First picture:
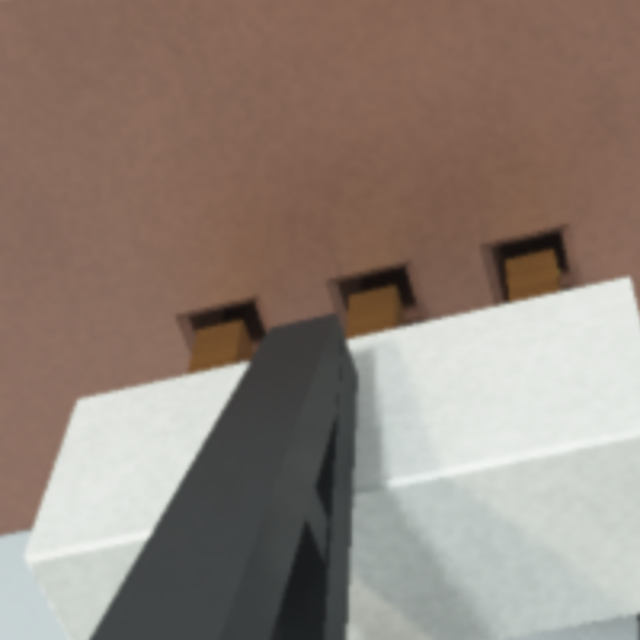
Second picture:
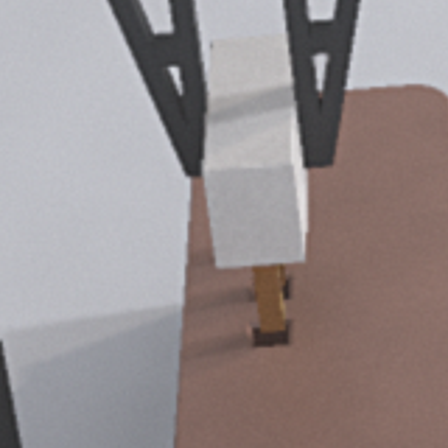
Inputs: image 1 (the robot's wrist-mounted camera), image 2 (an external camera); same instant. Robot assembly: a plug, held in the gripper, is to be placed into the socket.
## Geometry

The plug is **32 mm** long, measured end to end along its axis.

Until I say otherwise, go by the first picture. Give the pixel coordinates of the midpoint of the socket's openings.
(380, 309)
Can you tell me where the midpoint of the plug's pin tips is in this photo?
(378, 311)
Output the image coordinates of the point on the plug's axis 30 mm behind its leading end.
(366, 557)
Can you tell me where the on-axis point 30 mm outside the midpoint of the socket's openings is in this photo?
(371, 550)
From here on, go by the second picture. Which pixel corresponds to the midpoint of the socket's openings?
(270, 287)
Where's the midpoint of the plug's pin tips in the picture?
(274, 279)
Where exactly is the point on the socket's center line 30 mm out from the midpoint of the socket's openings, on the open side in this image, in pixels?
(248, 122)
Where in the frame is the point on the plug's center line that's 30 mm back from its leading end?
(252, 112)
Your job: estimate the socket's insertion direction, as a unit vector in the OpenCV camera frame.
[0.07, 0.82, 0.57]
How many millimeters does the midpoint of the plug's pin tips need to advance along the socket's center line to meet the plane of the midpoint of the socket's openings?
1.7 mm
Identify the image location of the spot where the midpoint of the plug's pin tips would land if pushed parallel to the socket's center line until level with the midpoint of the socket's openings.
(275, 287)
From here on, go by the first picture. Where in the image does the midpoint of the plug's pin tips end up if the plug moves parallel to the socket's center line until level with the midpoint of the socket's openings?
(379, 300)
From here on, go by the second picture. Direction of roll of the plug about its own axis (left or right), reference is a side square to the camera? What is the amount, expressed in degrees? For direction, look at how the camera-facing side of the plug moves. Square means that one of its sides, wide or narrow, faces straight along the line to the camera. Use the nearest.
left, 5 degrees
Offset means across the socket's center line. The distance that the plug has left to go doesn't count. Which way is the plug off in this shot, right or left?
It's off to the right.
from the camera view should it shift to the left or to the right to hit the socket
to the left
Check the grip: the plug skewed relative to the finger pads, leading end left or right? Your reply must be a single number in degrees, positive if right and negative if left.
0
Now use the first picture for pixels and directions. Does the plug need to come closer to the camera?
No.
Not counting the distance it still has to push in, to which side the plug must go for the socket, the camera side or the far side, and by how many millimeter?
To the far side, 0.8 mm.
